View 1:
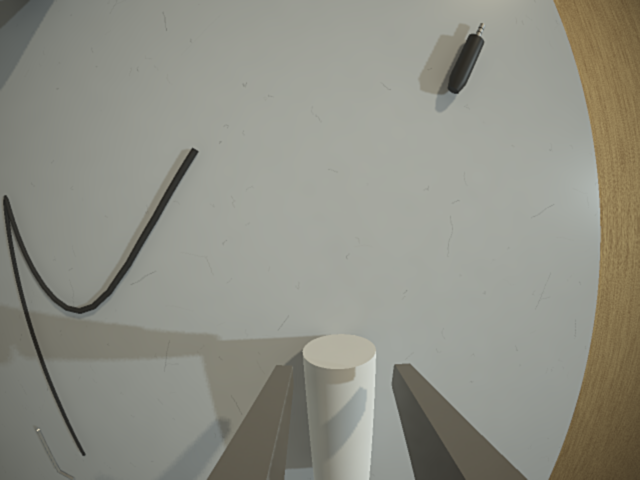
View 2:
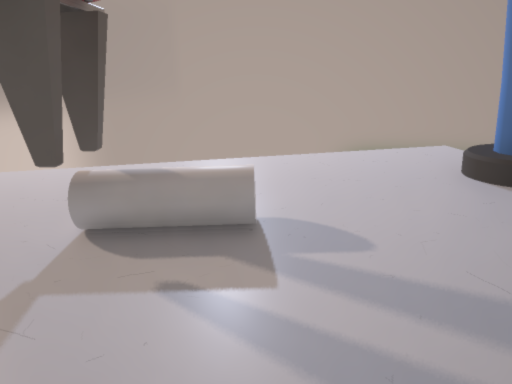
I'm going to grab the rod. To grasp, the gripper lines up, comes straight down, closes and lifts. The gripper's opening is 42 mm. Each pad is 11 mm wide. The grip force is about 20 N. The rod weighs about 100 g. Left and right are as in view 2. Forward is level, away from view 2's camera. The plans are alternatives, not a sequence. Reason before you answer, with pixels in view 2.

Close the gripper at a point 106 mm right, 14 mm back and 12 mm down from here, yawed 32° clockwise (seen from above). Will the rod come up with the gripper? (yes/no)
Open fingertips: (226, 184) and (269, 168)
Their height above the table: 33 mm
Way in: clear.
The fingers overlap it by 3 mm from their tips.
They meet a corner or a slope.
That's too steep for friction to hold.
Answer: no

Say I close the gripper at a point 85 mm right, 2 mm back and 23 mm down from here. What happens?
Open fingertips: (210, 200) and (221, 180)
Their height above the table: 22 mm
Way in: clear.
The fingers overlap it by 14 mm from their tips.
Width at the pads: 35 mm
Once gripped, the pads press on it about 15° from head-on.
Weight: about 100 g
Center of mass: (168, 197), 30 mm horizontally from the middle of where it's gripped
The pads can hold that.
Answer: It's held firmly, and lifts cleanly.

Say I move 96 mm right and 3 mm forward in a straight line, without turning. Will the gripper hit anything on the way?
Path of the gripper's tip: (72, 157) to (232, 151)
Height above the table: 45 mm to 45 mm
Nothing is in the way.
Answer: No.

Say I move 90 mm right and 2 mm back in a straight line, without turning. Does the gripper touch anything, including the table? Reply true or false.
Path of the gripper's tip: (72, 157) to (220, 152)
Height above the table: 45 mm to 45 mm
Nothing is in the way.
Answer: false
